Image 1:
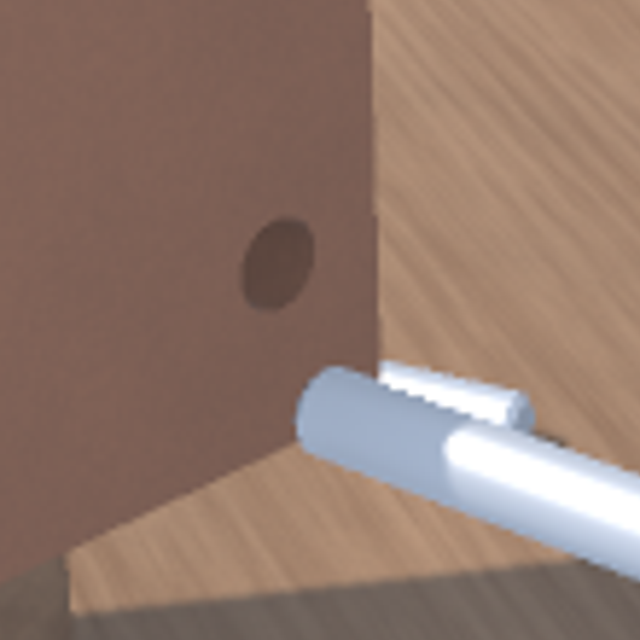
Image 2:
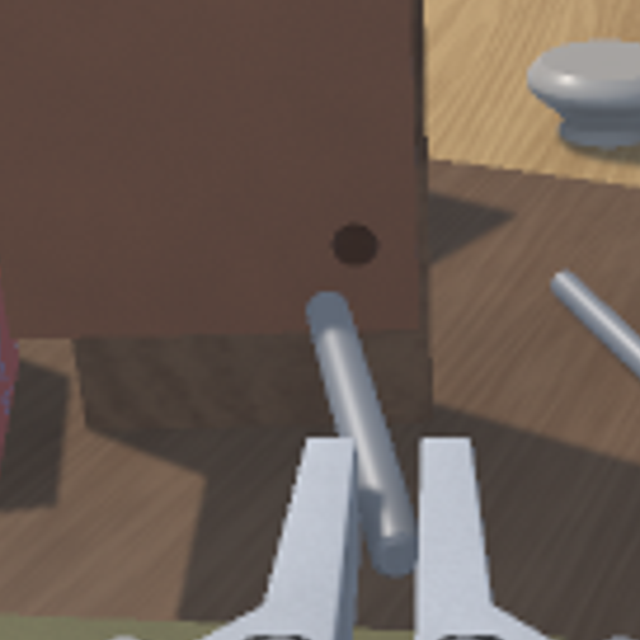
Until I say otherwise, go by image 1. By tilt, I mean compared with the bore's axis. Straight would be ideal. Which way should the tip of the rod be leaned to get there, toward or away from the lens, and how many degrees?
Away from the lens, 9°

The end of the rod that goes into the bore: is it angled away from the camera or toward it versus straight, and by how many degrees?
Toward the camera, 9°

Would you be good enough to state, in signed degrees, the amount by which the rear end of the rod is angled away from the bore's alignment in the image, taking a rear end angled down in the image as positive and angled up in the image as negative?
-5°

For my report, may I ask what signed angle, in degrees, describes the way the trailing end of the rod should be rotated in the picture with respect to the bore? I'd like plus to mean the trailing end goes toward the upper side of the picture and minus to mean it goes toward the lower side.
-5°

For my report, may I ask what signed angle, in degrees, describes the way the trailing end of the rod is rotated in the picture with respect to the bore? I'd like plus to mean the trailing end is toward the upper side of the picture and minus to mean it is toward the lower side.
+5°

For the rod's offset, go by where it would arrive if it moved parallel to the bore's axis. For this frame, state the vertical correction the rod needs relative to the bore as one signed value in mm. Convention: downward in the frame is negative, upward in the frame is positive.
+7.8 mm

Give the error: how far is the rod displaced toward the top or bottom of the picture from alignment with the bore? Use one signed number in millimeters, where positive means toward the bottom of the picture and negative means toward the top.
+7.8 mm

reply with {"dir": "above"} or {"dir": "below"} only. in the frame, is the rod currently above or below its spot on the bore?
{"dir": "below"}
